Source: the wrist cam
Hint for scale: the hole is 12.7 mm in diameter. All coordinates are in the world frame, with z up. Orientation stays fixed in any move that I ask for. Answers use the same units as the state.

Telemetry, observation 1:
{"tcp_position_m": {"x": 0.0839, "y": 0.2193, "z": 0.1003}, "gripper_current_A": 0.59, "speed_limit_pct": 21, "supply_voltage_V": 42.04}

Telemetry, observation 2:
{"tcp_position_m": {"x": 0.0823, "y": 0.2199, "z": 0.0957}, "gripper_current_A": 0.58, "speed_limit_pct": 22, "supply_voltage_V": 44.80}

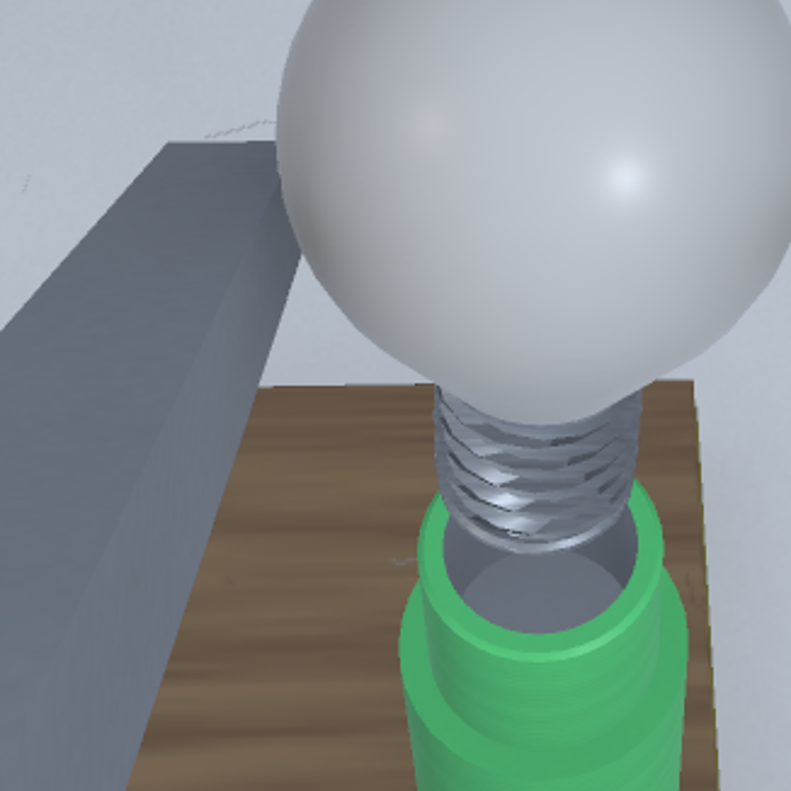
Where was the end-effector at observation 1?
{"x": 0.0839, "y": 0.2193, "z": 0.1003}

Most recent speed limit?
22%

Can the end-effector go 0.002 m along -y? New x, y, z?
{"x": 0.0823, "y": 0.2179, "z": 0.0957}
